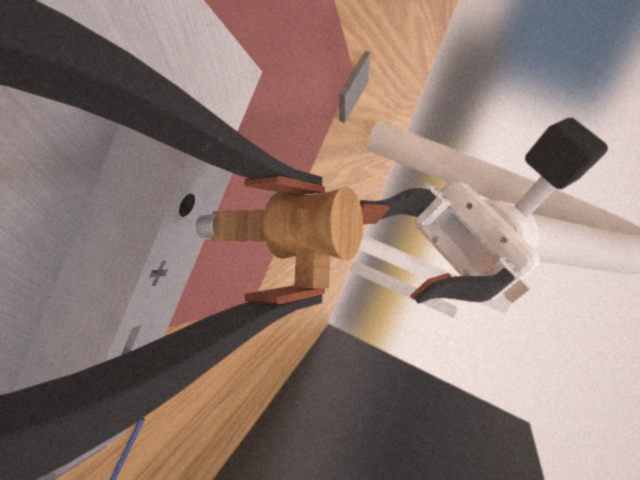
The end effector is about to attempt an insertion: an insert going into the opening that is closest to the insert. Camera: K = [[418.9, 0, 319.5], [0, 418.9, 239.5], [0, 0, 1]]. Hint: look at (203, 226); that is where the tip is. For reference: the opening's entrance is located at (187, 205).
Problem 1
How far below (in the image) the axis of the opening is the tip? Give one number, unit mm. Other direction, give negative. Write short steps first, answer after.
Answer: Tip at (203, 226), opening at (187, 205)
Gap along the axis ≈ 11.4 mm
Pushed straight in, it lands at (180, 215)
Its miss has a component of 12.3 px down in the image
Scale that way ≈ 2.47 px/mm
Offset = 12.3 / 2.47 = 5.0 mm
Final answer: 5.0
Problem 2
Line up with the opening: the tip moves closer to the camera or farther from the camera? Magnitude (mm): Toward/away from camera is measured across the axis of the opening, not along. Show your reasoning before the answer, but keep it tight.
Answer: Tip at (203, 226), opening at (187, 205)
Gap along the axis ≈ 11.4 mm
Pushed straight in, it lands at (180, 215)
Its miss has a component of 1.4 px closer to the camera
Scale that way ≈ 1.29 px/mm
Offset = 1.4 / 1.29 = 1.1 mm
Final answer: farther, 1.1 mm
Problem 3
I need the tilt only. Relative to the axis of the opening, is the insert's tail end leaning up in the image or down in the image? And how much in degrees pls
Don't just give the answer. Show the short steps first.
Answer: Tip at (203, 226)
50 mm back along its center line: (311, 224)
If it were straight, that would be at (315, 279)
The difference has a component of 46.3 px up in the image
At about 2.8 px/mm, that's 46.3 / 2.8 = 16.5 mm
Its tail end leans asin(16.5 / 50) = 19° that way, so its tip points down in the image
Final answer: up, 19 degrees
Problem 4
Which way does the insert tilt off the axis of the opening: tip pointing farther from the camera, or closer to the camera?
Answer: farther
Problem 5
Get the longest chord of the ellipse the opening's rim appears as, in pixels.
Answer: 26 px
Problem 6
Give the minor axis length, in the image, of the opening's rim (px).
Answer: 13 px
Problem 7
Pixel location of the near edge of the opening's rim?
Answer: (181, 202)
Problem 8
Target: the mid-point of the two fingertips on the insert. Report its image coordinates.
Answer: (309, 239)
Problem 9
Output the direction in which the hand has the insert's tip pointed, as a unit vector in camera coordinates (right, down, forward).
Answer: [-0.87, 0.00, 0.49]
